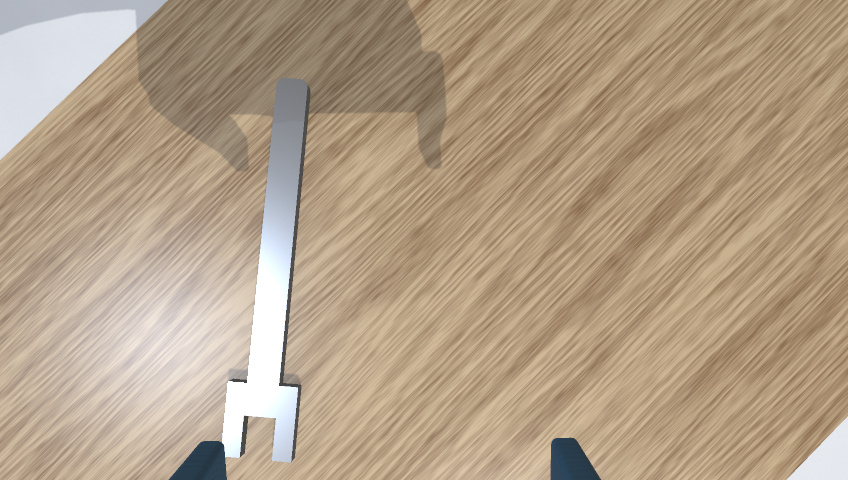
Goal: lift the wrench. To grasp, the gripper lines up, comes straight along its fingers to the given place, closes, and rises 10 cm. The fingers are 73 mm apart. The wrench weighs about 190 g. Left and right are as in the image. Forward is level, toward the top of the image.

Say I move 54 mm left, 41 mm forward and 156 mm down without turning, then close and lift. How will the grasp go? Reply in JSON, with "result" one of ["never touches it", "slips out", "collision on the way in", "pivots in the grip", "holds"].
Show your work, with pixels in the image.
Open fingertips: [212, 284] and [371, 282]
Their height above the table: 6 mm
Way in: clear.
The fingers overlap it by 4 mm from their tips.
Width at the pads: 15 mm
Once gripped, the pads press on it head-on.
Weight: about 190 g
Center of mass: [274, 283]
The pads can hold that.
Answer: {"result": "holds"}

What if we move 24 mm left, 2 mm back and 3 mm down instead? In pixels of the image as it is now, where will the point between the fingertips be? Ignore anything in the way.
[285, 472]

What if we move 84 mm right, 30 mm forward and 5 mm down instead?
[751, 330]

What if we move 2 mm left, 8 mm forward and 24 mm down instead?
[385, 408]
